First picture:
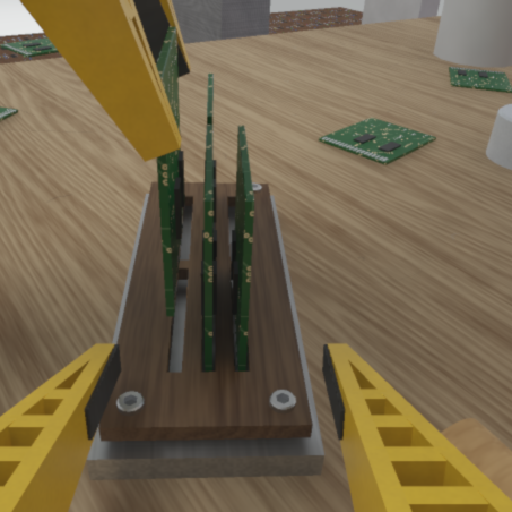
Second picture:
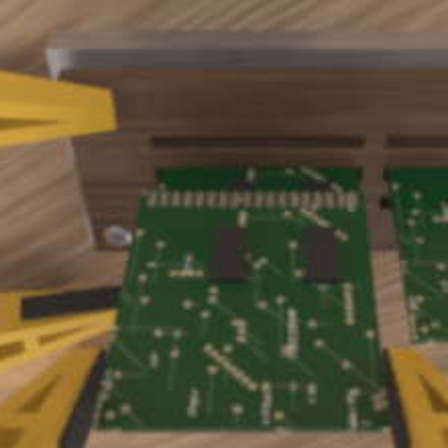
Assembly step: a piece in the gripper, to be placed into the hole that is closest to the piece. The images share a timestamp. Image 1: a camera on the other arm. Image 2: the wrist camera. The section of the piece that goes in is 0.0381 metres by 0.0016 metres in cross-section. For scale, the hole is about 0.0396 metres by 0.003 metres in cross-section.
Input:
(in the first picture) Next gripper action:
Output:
It's lined up and straight, so guide it straight in.
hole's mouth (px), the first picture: x=179, y=313
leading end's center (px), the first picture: x=175, y=263
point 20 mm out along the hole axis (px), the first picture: x=176, y=244
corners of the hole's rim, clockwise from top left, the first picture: x=177, y=268, x=188, y=268, x=181, y=371, x=167, y=371
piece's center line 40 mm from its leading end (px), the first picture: x=167, y=87
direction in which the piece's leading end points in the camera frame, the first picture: [-0.04, 0.82, 0.57]
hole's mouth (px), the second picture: x=257, y=143
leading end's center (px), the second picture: x=253, y=194
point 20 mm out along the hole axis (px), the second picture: x=255, y=215
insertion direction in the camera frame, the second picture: [0.00, -0.69, 0.72]
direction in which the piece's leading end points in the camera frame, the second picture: [0.00, -0.69, 0.72]
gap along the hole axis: 15.0 mm
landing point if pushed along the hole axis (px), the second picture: x=255, y=142
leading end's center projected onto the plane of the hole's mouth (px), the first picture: x=178, y=314
